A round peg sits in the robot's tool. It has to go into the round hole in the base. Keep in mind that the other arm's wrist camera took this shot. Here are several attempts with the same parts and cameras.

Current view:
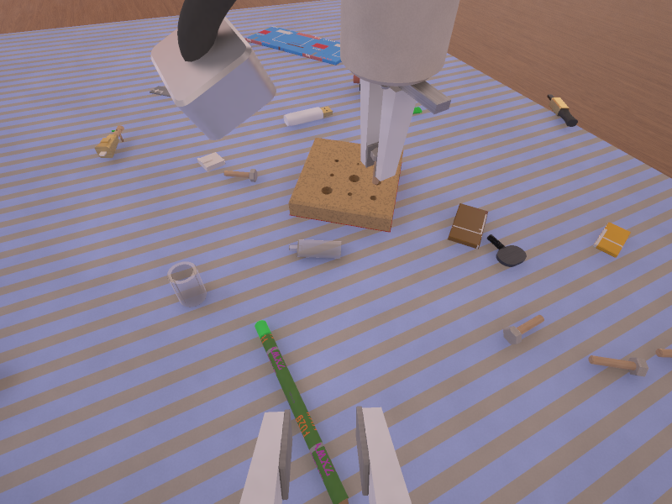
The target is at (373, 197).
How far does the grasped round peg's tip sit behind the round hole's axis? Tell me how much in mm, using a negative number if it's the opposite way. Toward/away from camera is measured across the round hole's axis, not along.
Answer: 0
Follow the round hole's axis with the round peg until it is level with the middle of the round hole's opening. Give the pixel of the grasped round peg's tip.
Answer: (373, 197)

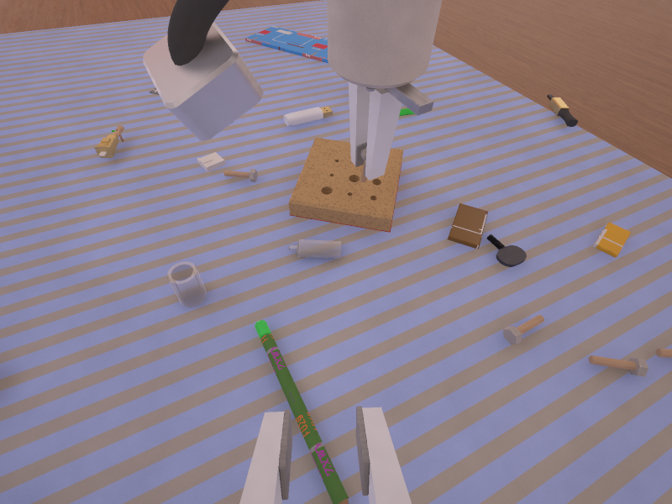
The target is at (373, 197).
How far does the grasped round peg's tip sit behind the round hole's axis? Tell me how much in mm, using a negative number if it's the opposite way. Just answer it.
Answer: 5
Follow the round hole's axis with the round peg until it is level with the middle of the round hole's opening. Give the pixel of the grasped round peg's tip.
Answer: (362, 192)

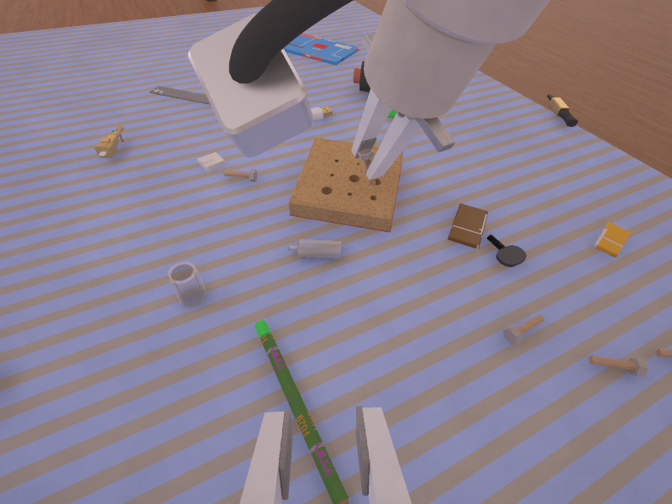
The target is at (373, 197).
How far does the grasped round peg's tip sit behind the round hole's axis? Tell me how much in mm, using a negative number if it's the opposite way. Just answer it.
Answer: 9
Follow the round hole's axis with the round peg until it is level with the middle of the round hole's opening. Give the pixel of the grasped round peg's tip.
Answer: (372, 189)

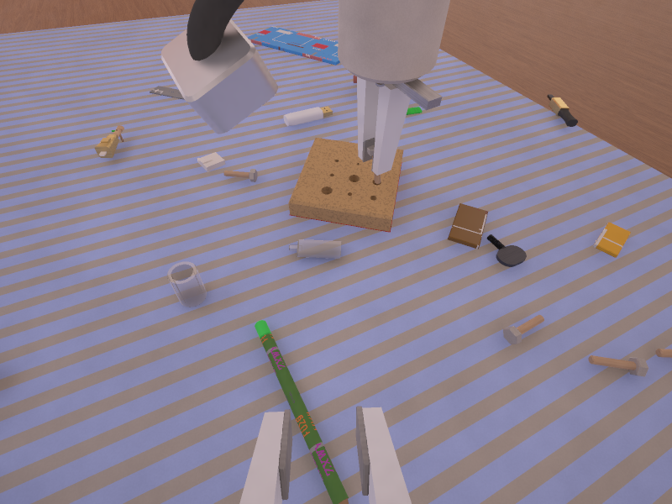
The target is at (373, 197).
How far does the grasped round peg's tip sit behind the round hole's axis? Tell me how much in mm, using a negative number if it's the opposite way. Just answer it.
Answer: 6
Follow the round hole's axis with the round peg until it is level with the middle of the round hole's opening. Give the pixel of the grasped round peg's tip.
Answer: (376, 193)

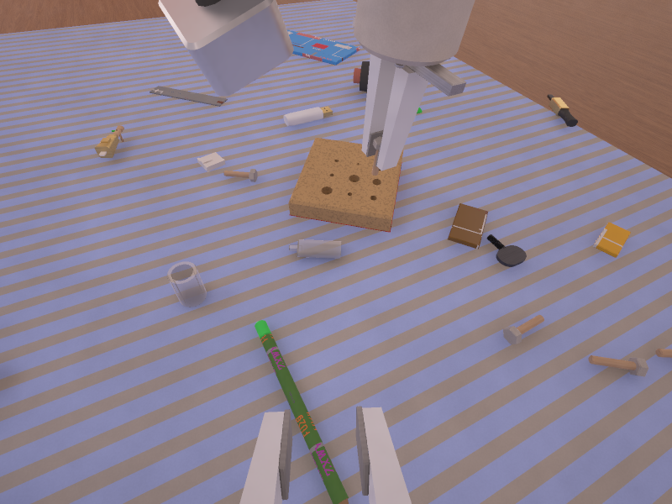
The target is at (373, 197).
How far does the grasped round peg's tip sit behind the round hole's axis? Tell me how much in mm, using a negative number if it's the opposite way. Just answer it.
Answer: 1
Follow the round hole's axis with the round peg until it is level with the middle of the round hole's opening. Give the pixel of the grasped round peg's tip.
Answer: (371, 197)

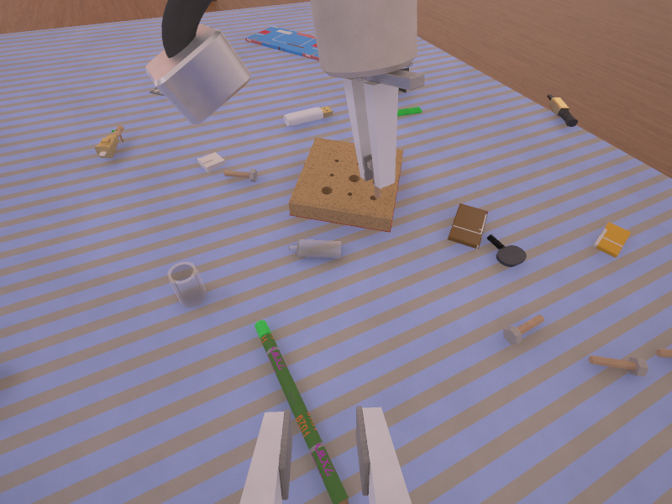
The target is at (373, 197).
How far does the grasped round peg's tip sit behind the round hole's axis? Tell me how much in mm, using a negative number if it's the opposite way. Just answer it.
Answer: -10
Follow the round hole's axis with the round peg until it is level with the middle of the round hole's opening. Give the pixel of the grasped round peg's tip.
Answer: (376, 207)

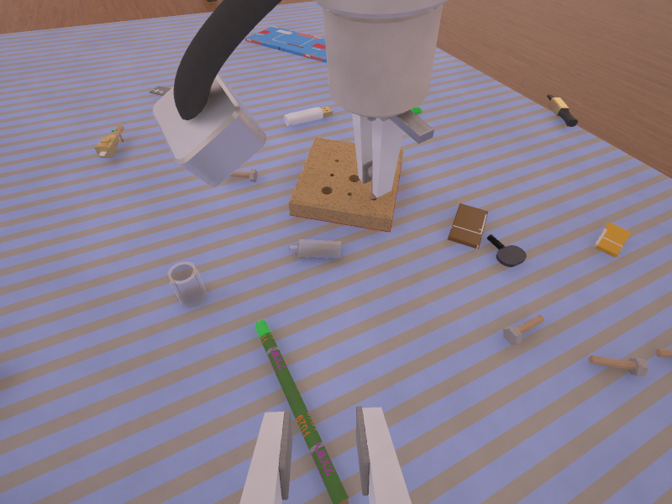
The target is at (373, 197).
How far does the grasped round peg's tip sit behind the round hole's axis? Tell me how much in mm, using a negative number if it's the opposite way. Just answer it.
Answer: -1
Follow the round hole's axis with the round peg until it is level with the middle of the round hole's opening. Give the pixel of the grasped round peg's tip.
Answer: (372, 198)

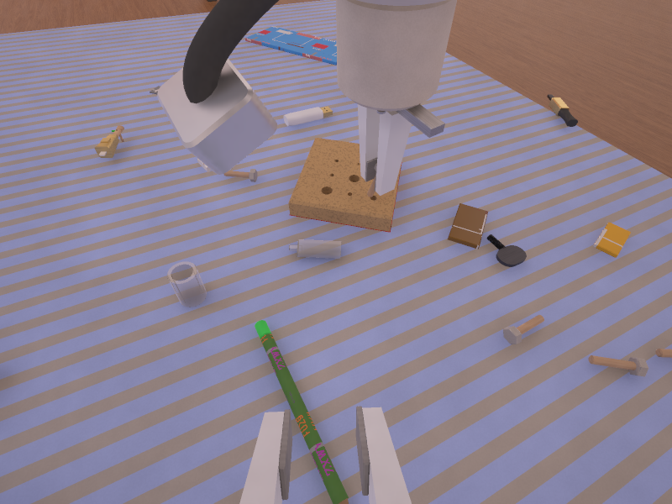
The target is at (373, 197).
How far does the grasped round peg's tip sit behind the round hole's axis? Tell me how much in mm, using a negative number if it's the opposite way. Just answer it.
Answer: -3
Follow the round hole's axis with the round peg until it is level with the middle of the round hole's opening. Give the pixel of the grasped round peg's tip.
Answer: (369, 199)
